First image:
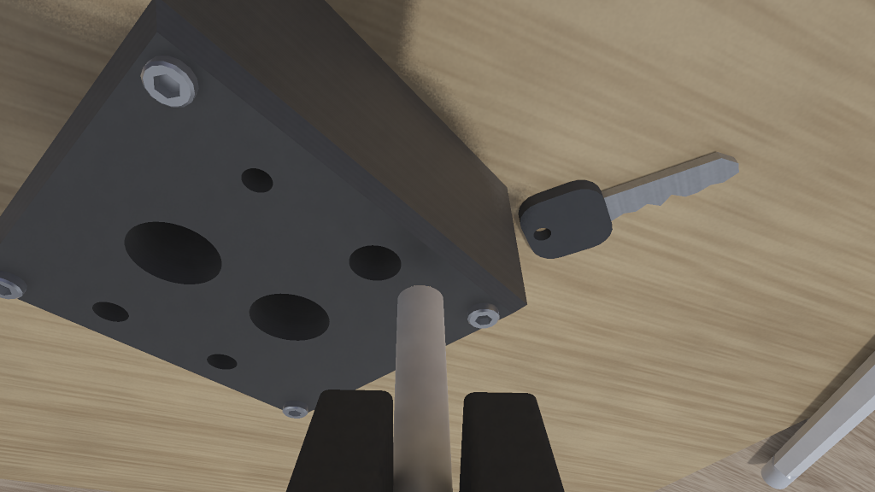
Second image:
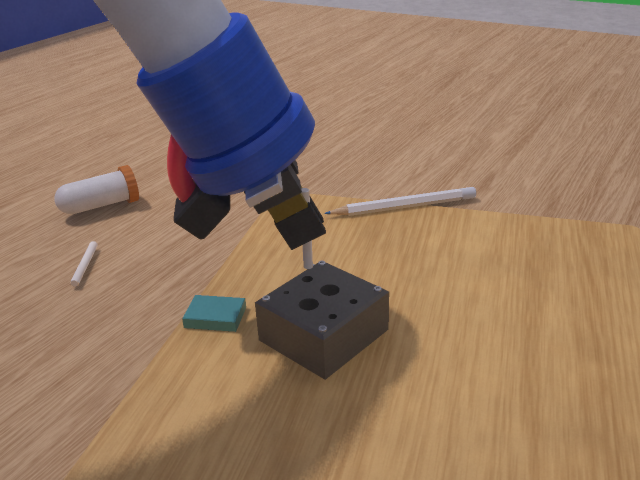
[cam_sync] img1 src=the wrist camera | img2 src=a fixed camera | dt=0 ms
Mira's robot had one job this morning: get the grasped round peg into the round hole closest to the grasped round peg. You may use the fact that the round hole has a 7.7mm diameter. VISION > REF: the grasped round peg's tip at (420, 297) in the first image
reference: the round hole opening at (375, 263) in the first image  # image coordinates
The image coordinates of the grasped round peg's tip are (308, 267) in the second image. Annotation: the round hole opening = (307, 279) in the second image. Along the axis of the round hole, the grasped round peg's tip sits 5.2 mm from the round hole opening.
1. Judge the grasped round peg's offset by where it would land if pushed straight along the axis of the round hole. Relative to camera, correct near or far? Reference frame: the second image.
Near
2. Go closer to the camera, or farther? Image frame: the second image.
Closer.
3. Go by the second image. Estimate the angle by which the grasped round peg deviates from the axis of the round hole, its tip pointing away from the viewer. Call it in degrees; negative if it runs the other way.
-1
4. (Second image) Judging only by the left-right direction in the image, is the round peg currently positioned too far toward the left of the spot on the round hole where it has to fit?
No
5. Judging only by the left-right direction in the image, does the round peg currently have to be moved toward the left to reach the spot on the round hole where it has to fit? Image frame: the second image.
Yes
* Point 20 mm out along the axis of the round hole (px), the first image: (361, 386)
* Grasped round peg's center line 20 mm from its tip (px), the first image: (421, 434)
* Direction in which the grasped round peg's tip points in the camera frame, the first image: [-0.03, -0.71, 0.70]
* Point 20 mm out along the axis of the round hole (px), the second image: (305, 254)
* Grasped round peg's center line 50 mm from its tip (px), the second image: (304, 201)
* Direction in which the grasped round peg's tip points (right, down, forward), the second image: [0.03, 0.87, 0.49]
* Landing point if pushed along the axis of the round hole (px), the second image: (308, 273)
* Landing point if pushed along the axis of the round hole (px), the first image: (420, 270)
